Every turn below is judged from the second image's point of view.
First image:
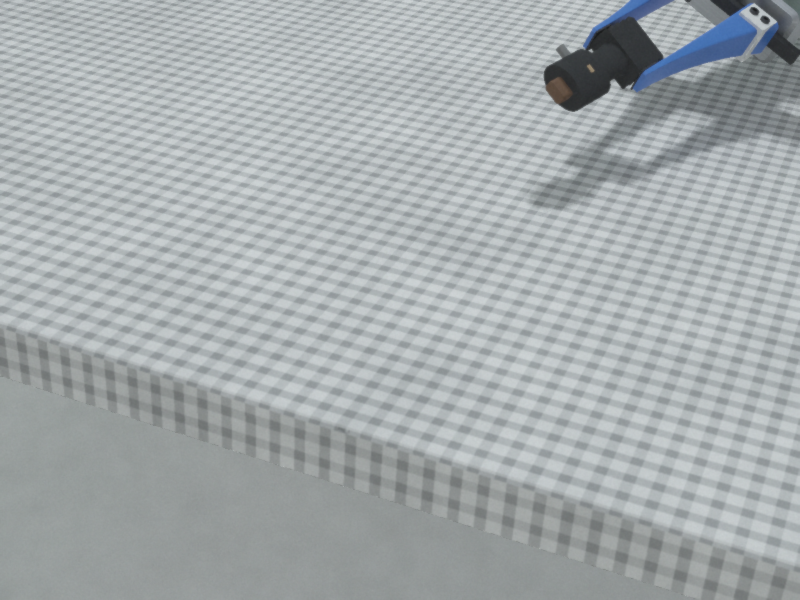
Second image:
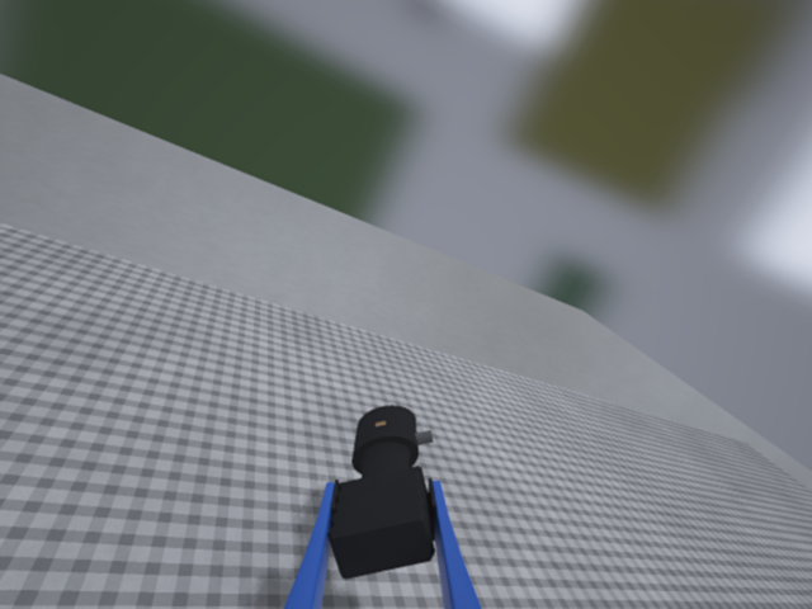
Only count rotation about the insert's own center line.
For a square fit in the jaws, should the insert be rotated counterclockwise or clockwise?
clockwise
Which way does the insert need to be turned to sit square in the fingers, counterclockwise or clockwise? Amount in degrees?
clockwise, 13.7°
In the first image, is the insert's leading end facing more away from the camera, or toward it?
toward
